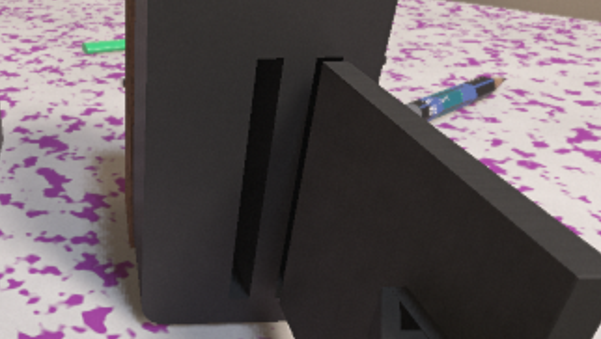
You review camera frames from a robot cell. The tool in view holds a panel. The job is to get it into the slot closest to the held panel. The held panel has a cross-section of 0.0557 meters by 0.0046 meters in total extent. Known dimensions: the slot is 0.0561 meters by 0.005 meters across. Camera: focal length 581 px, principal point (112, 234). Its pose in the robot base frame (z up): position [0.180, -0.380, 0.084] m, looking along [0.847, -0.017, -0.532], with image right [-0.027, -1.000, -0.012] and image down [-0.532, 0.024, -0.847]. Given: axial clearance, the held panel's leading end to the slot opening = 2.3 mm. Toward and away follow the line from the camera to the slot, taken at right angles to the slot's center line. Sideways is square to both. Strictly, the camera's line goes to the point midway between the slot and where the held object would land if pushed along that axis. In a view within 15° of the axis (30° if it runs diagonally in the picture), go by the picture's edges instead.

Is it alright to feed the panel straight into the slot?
Yes. It's lined up and straight, so guide it straight in.

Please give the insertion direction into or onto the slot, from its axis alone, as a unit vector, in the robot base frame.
[1.00, 0.00, 0.00]

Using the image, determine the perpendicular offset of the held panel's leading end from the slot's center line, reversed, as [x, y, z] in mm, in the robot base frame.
[0.0, 0.1, -0.1]

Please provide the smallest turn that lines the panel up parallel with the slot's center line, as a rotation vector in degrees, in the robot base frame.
[0, 0, 0]
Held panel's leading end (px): (309, 197)
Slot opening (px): (305, 192)
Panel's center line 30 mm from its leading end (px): (366, 285)
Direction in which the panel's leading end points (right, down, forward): [-0.02, -0.53, 0.85]
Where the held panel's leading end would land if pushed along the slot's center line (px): (305, 191)
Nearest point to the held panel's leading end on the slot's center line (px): (308, 197)
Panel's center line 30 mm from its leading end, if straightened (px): (367, 285)
